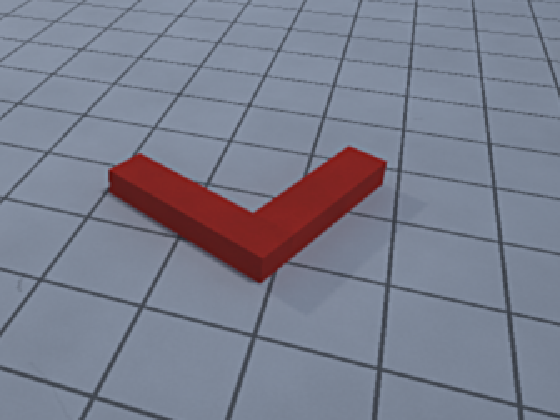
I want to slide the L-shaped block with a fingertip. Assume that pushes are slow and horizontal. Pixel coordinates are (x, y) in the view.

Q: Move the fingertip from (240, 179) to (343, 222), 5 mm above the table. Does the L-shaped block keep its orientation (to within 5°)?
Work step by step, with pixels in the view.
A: In the view, it goes mostly right.
The center of mass is at (254, 205).
The push's line passes above the center of mass.
Pushing right, above the center of mass, turns it clockwise.
Answer: No
